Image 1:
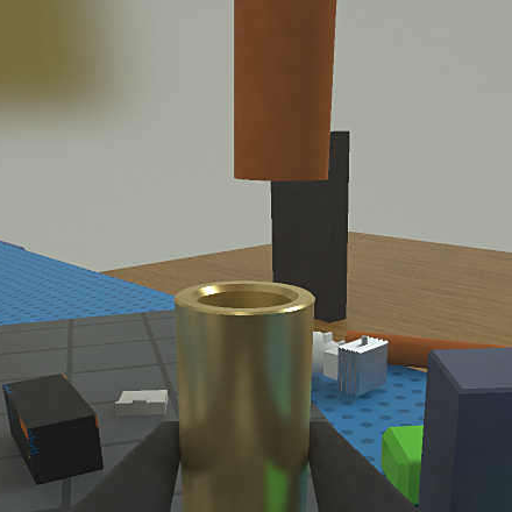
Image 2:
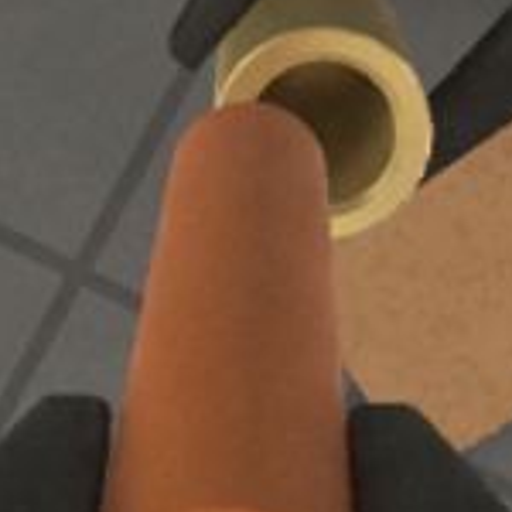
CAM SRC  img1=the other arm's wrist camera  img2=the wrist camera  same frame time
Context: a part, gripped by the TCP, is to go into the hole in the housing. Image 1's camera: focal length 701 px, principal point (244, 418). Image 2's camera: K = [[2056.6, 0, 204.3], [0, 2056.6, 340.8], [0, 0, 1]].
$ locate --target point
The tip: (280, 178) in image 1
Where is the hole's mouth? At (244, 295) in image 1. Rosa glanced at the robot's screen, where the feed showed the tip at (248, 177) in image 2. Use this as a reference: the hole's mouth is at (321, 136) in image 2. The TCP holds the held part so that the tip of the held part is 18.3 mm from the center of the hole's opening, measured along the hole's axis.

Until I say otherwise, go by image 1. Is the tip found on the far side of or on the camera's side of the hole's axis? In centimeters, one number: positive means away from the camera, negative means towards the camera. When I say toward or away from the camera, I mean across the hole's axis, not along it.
0.52

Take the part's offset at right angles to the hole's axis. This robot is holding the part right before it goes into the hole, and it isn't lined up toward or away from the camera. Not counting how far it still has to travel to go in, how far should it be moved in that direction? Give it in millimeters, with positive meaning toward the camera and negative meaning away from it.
+5.2 mm

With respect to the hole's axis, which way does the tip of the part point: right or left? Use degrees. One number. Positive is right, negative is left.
0

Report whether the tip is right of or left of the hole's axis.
Right

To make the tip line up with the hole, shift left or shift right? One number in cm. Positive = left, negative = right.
0.59

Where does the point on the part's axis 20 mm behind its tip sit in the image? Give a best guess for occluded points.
(284, 41)

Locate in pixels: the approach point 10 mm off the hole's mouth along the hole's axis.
(244, 234)

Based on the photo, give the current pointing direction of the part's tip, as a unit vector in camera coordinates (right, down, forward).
[-0.01, 0.93, 0.38]

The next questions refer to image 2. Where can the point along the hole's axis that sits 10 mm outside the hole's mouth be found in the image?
(325, 158)

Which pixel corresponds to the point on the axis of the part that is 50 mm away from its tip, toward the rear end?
(237, 346)

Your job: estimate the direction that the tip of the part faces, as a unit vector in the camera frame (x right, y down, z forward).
[0.04, -0.33, 0.94]

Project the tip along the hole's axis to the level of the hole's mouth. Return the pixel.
(248, 135)

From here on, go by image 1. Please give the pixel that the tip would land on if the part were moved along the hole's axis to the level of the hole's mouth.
(278, 288)
